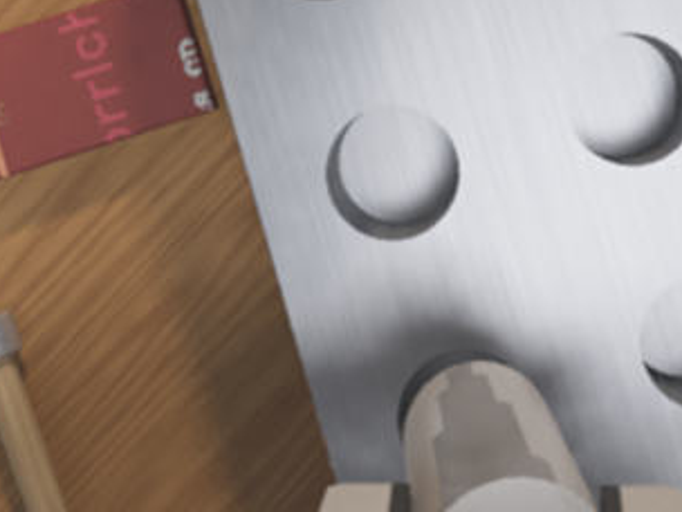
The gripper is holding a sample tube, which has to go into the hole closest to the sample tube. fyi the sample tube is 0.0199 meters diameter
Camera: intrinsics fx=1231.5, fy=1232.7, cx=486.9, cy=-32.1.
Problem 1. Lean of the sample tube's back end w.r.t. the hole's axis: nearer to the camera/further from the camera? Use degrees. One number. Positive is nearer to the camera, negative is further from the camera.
0
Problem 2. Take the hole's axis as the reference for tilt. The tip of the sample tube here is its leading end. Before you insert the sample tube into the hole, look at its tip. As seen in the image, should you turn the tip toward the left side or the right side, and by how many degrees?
The right side, 4 degrees
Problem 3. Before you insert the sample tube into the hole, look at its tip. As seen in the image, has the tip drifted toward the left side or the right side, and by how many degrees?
The left side, 4 degrees
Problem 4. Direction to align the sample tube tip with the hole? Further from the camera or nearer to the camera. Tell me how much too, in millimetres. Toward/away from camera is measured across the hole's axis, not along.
further, 3.7 mm
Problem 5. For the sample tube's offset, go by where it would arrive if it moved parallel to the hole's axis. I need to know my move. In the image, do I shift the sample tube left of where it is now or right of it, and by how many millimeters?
Left of it, 1.7 mm
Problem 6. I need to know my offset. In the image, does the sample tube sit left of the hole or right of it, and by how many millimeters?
Right of it, 1.7 mm
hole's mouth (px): (465, 418)
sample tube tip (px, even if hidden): (477, 435)
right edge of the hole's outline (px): (533, 417)
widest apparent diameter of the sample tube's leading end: 137 px
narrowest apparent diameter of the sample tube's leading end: 131 px
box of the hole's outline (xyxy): [397, 349, 533, 488]
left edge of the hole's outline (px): (397, 419)
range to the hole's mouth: 19.7 cm
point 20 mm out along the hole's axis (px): (465, 462)
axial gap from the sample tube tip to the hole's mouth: 20.5 mm
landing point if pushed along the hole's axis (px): (476, 393)
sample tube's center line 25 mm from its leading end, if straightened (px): (479, 503)
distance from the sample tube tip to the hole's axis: 4.1 mm
